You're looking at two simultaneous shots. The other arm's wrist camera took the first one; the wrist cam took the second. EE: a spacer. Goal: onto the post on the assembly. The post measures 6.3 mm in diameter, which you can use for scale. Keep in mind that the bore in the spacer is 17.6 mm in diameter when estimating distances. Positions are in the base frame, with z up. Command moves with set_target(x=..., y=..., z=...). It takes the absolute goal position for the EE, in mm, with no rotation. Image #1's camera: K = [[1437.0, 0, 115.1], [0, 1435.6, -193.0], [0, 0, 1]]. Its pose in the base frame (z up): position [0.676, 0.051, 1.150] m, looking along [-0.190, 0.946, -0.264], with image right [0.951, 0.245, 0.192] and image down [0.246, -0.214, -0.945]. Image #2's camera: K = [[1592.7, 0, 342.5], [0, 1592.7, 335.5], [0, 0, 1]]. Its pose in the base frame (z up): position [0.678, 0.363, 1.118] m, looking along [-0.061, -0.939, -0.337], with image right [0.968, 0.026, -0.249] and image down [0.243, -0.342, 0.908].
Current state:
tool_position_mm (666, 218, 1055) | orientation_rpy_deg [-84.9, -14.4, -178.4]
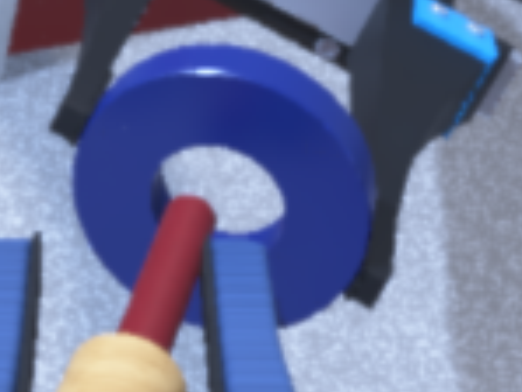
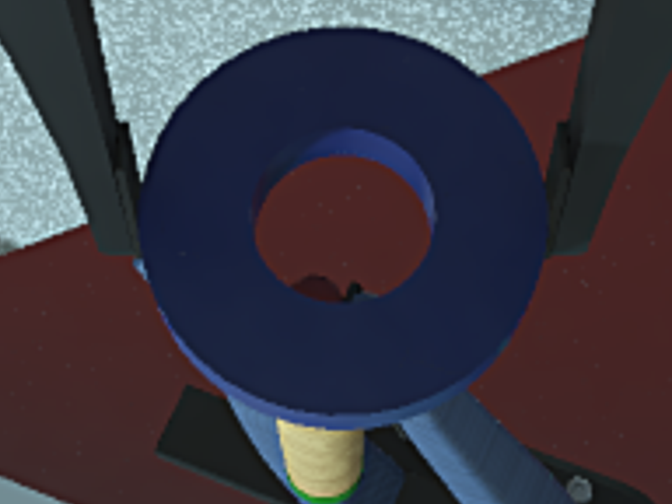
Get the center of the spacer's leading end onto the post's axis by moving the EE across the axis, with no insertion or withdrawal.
set_target(x=664, y=218, z=1060)
